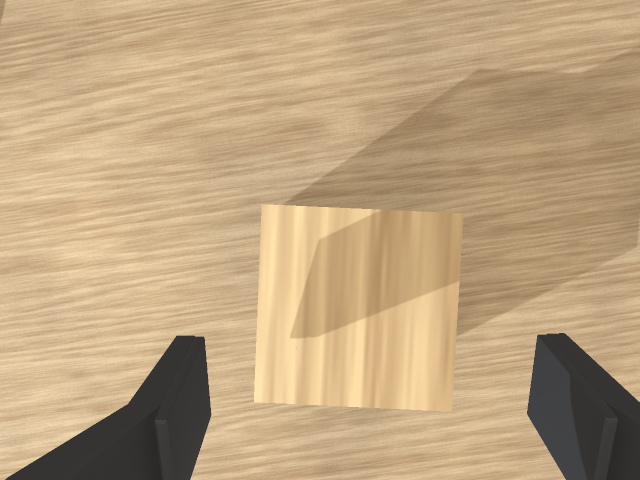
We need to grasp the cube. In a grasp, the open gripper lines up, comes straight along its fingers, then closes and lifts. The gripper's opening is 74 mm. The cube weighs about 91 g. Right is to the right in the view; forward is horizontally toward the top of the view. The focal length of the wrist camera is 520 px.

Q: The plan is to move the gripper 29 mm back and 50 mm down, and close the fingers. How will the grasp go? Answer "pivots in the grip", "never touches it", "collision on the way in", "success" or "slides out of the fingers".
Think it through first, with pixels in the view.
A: Open fingertips: (244, 415) and (469, 414)
Their height above the table: 23 mm
Way in: clear.
Between the pads: nothing. They close 3 mm to the side of it.
Answer: never touches it

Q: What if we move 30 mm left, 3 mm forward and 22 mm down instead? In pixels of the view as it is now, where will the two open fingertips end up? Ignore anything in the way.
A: (114, 340) and (387, 338)

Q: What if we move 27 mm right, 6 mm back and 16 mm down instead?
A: (324, 379) and (610, 378)

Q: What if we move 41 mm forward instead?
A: (206, 198) and (534, 195)

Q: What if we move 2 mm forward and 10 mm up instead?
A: (197, 380) and (550, 378)
